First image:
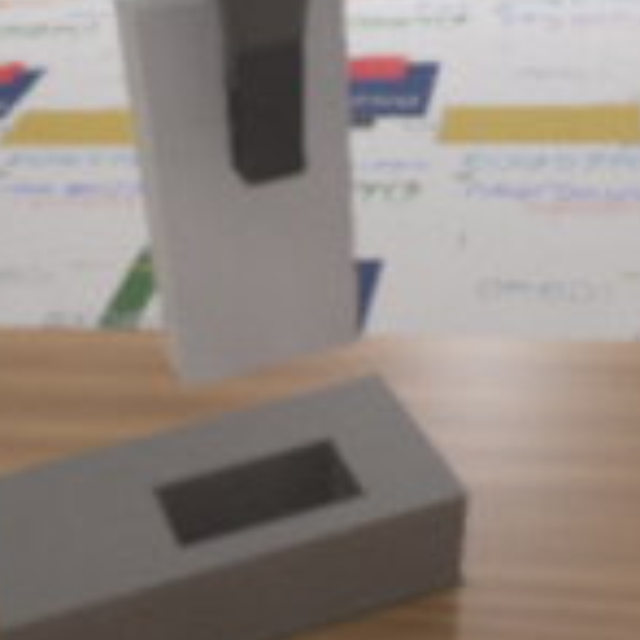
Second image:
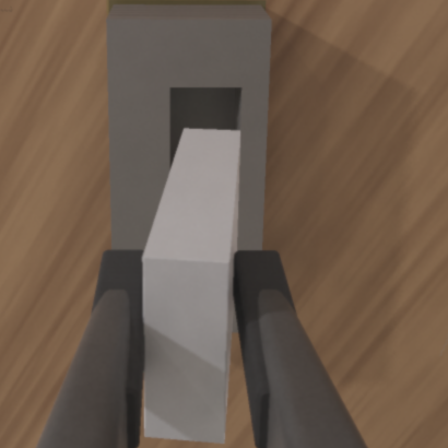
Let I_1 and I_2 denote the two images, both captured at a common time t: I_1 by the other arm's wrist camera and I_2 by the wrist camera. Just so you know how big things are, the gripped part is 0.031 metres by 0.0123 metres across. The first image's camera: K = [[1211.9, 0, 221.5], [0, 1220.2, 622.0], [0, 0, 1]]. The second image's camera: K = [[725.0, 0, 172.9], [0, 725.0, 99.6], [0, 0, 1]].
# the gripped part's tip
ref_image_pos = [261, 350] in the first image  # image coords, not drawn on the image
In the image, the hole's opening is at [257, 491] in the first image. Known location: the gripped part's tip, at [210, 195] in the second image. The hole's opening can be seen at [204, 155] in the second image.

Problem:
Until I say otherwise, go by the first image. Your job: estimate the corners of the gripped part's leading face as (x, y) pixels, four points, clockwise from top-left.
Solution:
[166, 356], [331, 314], [358, 343], [186, 388]
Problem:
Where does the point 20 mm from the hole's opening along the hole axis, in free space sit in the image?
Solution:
[252, 406]
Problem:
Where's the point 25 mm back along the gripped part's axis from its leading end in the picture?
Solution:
[248, 208]
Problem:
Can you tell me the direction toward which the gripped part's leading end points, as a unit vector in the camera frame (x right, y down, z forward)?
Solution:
[0.11, 0.75, 0.65]
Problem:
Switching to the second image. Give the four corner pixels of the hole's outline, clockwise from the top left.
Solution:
[169, 87], [241, 87], [237, 219], [169, 219]
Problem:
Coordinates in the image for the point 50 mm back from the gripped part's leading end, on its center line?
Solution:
[189, 323]
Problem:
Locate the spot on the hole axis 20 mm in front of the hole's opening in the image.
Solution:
[208, 185]
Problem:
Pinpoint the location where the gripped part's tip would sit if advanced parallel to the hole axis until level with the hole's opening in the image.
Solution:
[204, 146]
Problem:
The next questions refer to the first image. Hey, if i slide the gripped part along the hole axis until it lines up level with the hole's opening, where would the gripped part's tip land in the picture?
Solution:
[269, 488]
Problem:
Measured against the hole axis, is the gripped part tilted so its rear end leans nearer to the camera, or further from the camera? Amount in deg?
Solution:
Further, 6°
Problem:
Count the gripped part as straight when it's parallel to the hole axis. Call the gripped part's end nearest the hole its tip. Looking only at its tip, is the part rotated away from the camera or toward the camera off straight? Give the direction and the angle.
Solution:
Toward the camera, 6°
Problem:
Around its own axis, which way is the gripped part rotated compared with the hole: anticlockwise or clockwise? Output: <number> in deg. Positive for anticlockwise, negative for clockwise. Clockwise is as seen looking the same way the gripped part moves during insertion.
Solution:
0
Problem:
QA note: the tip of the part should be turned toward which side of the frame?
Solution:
Left
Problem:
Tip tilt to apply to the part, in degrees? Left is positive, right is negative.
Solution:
+2°
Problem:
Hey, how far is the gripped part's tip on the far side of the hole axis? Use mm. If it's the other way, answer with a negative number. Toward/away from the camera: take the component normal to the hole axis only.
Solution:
1
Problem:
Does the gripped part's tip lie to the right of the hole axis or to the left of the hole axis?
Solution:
Right
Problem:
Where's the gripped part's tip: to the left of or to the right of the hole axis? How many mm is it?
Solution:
Right, 2 mm
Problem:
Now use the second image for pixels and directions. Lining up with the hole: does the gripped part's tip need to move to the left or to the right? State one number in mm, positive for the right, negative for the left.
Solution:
0
